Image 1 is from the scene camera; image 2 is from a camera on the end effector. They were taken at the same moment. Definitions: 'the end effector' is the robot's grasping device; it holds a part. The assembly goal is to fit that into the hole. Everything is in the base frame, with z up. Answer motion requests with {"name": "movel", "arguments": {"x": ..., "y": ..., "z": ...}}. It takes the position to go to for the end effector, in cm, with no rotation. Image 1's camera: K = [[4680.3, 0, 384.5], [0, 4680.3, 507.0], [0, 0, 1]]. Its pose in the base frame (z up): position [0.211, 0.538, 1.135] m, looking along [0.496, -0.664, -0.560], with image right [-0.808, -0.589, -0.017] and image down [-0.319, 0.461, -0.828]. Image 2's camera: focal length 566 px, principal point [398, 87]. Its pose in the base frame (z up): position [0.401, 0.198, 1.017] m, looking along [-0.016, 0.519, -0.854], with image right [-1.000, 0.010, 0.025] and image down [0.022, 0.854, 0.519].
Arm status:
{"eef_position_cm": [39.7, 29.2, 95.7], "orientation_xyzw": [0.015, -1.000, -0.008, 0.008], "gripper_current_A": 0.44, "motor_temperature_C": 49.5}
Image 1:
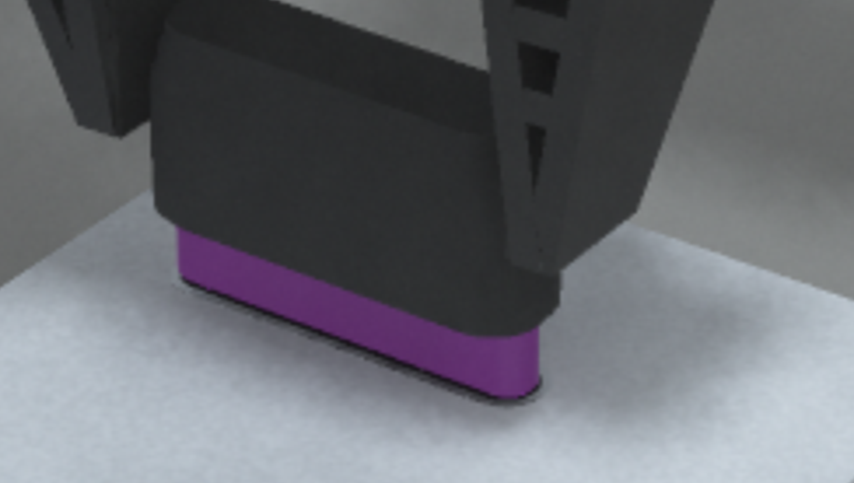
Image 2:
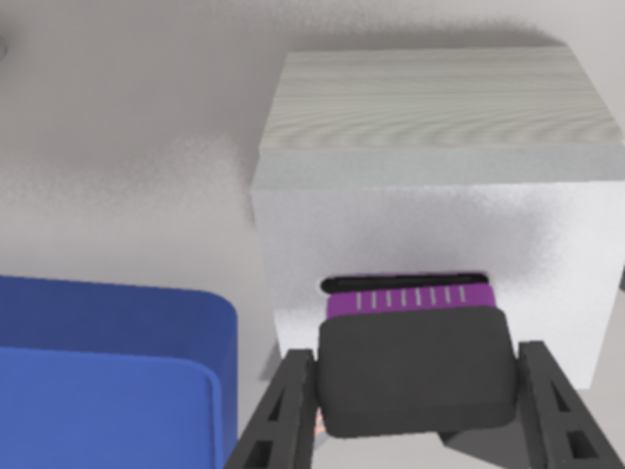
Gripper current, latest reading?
0.44 A
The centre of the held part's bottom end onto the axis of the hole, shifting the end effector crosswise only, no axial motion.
{"name": "movel", "arguments": {"x": 39.8, "y": 29.0, "z": 95.7}}
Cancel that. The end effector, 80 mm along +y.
{"name": "movel", "arguments": {"x": 39.7, "y": 37.2, "z": 95.7}}
